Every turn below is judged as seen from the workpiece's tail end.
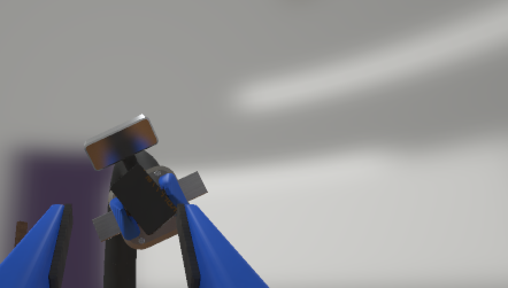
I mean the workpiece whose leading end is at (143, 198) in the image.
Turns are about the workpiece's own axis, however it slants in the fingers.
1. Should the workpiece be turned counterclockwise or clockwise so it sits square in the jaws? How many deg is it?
Counterclockwise, 15°
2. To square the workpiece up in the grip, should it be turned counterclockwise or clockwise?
Counterclockwise
